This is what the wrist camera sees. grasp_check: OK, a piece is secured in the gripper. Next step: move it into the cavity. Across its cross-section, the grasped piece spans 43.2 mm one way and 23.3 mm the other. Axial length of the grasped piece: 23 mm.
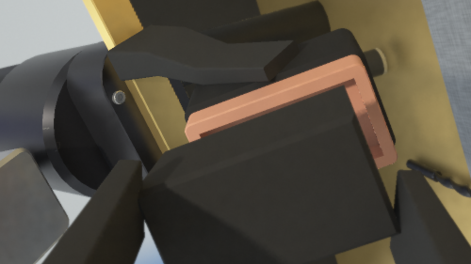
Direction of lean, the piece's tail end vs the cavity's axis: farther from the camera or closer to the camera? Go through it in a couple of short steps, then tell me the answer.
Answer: If it were straight, the piece would be seen about 32° from end-on
It's seen about 23° from end-on
Its tail end leans 32 - 23 = 9° closer to the camera, so its leading end points farther from the camera
=> Closer
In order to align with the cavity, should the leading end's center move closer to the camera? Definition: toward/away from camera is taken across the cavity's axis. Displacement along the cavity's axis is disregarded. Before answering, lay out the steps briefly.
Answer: Leading end at (272, 164), cavity at (291, 144)
Gap along the axis ≈ 21.8 mm
Pushed straight in, it lands at (271, 119)
Its miss has a component of 26.0 px closer to the camera
Scale that way ≈ 3.32 px/mm
Offset = 26.0 / 3.32 = 7.8 mm
=> No
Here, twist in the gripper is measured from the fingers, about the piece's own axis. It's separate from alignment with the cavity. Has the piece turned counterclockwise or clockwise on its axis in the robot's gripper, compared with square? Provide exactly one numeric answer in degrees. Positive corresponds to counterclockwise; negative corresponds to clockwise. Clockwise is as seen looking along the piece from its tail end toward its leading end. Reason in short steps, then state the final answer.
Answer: Across its leading end, its midline runs from (189, 194) to (358, 133)
Square in the fingers, that would run from (182, 159) to (365, 170)
So it's rolled about 24° counterclockwise
=> 24
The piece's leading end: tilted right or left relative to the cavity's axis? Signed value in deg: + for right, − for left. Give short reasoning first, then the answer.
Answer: Leading end at (272, 164)
20 mm back along its center line: (265, 206)
If it were straight, that would be at (272, 223)
The difference has a component of 6.3 px left
At about 5.39 px/mm, that's 6.3 / 5.39 = 1.2 mm
Its tail end leans asin(1.2 / 20) = 3° that way, so its leading end points right
=> 3
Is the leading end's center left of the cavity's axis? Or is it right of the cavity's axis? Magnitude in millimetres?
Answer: Left, 5.0 mm
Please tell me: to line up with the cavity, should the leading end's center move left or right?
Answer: Right
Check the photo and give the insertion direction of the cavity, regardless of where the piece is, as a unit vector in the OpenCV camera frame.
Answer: [0.02, -0.28, 0.96]
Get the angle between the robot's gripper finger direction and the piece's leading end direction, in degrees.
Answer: 8 degrees
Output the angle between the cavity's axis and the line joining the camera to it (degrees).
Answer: 30 degrees
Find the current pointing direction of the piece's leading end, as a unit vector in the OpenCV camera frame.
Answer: [0.09, -0.11, 0.99]
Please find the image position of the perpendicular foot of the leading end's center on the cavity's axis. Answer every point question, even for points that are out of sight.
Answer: (295, 193)
